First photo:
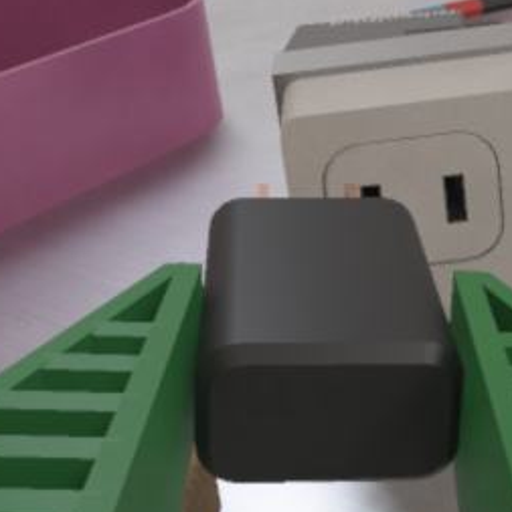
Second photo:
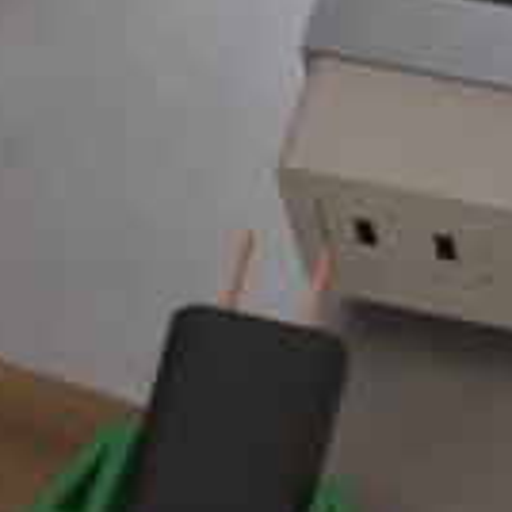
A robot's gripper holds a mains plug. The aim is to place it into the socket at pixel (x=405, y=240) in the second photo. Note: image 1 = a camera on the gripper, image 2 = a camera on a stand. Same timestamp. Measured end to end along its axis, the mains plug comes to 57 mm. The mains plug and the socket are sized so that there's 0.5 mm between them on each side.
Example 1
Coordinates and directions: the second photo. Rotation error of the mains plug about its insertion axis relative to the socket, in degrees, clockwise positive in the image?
+9
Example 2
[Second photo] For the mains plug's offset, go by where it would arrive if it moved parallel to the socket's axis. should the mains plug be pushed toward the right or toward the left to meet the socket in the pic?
toward the right
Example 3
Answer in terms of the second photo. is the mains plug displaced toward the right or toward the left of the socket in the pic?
toward the left
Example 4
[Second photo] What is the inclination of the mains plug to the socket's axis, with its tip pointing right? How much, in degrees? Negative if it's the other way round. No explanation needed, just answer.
-3
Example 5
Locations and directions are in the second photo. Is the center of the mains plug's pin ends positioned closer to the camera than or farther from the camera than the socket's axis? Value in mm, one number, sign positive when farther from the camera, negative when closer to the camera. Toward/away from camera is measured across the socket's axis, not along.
-0.7
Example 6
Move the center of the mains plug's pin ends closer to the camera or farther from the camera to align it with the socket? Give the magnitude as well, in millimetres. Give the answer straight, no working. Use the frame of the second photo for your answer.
Farther, 0.7 mm
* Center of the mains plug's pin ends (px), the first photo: x=306, y=202
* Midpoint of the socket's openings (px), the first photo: x=414, y=204
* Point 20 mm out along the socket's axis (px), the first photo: x=425, y=260
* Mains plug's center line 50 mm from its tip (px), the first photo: x=326, y=383
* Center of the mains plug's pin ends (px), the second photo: x=288, y=242
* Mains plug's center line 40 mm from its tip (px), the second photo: x=226, y=475
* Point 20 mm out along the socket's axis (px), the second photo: x=369, y=352
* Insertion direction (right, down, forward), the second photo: [0.21, -0.88, 0.42]
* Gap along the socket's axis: 6.9 mm
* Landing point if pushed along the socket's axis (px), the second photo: x=301, y=203
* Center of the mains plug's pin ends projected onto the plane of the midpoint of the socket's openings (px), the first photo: x=306, y=185
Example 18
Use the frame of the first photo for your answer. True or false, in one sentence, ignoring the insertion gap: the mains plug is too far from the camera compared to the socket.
False, it is not too far from the camera.
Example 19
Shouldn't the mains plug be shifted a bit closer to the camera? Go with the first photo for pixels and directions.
No
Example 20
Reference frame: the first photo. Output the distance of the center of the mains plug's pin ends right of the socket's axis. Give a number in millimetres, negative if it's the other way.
-16.0
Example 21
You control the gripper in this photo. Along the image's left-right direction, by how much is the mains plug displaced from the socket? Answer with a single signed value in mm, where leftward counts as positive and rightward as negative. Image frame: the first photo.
+16.0 mm
